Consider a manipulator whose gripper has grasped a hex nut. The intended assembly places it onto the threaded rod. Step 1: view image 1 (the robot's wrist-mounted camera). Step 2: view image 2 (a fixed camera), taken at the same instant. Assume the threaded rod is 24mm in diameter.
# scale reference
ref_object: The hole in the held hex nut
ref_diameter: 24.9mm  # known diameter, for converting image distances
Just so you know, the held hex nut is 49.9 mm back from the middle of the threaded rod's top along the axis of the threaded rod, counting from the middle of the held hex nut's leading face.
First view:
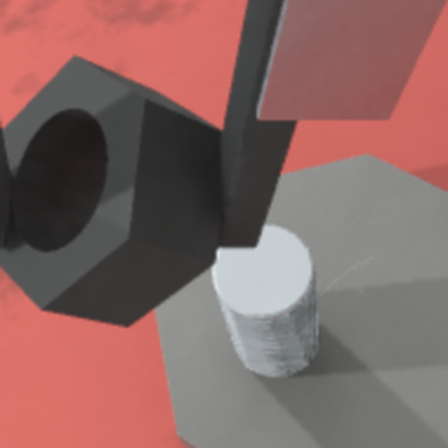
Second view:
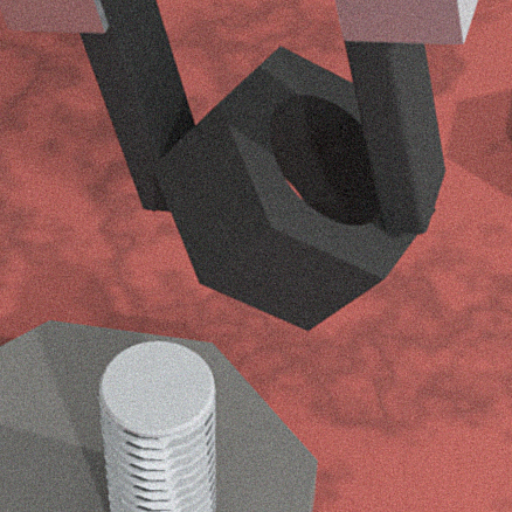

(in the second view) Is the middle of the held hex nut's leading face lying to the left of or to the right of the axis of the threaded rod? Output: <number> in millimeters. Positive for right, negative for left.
19.3

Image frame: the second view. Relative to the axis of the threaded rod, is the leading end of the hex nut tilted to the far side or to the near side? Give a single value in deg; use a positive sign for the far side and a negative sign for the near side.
7.8

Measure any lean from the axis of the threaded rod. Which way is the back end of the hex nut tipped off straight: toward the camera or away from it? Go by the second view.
The back end is tipped toward the camera.

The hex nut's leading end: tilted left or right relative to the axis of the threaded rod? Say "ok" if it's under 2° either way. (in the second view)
Left

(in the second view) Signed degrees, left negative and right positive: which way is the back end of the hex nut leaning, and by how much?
+34.3°

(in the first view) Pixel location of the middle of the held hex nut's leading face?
(144, 207)

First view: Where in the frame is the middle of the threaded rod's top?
(262, 269)

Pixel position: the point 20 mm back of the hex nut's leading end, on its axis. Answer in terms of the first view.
(59, 180)

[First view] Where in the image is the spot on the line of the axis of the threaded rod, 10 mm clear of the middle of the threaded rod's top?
(259, 252)

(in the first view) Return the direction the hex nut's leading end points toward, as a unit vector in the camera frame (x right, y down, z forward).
[0.73, 0.19, 0.65]

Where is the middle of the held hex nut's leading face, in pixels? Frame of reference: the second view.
(258, 217)

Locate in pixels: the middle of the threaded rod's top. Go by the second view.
(156, 384)

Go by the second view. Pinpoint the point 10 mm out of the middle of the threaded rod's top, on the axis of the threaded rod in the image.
(154, 354)

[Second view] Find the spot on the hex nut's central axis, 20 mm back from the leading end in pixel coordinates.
(329, 160)

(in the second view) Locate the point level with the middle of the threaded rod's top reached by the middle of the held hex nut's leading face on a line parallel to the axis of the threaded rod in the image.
(253, 384)

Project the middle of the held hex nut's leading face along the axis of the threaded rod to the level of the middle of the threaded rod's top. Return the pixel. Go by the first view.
(184, 301)
